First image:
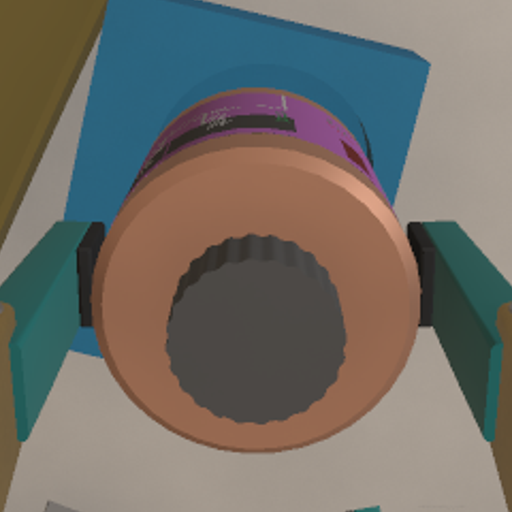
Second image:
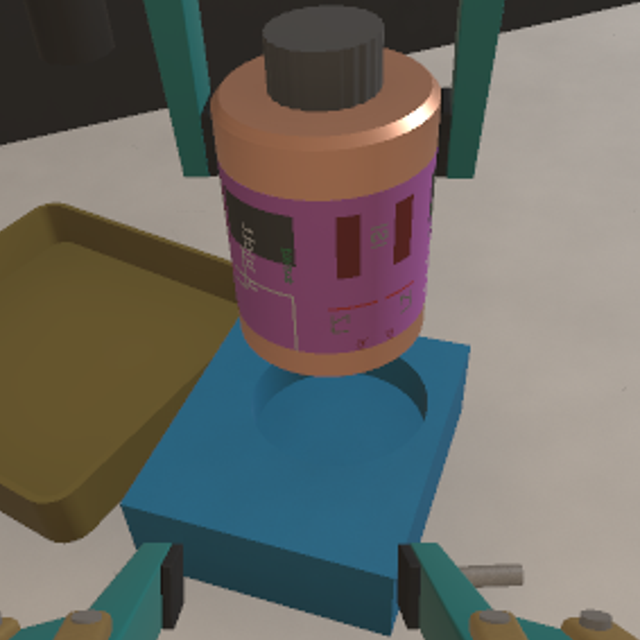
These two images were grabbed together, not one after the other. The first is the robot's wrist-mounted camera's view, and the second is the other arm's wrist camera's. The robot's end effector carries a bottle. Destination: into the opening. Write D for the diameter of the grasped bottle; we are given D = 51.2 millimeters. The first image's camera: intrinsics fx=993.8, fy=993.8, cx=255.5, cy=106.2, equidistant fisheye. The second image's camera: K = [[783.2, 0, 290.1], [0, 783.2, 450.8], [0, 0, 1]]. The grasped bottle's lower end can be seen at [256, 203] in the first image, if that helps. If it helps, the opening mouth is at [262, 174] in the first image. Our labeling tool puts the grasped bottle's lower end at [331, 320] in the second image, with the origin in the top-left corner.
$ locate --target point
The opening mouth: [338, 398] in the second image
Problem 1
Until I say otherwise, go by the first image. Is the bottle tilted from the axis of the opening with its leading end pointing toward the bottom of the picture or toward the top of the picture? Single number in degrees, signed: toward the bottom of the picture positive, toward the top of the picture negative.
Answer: 0

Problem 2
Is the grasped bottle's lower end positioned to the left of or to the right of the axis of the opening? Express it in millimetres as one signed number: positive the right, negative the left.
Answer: -1.6

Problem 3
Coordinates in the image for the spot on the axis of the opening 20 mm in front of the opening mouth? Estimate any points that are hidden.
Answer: [262, 194]

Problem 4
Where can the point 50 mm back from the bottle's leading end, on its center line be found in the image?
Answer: [256, 280]

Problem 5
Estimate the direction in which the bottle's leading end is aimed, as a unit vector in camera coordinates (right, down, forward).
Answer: [0.00, -0.16, 0.99]

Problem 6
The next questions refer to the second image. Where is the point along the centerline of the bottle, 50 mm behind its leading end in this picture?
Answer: [326, 151]

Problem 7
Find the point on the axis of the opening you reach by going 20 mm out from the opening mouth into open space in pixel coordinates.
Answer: [337, 349]

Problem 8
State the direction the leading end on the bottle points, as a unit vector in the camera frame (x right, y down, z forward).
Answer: [0.06, 0.67, 0.74]

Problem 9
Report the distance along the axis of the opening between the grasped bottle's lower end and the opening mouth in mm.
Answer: 30.2 mm

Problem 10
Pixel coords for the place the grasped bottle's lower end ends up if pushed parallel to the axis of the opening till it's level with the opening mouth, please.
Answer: [333, 397]

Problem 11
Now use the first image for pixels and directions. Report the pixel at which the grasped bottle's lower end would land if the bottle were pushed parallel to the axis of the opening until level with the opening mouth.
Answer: [256, 171]
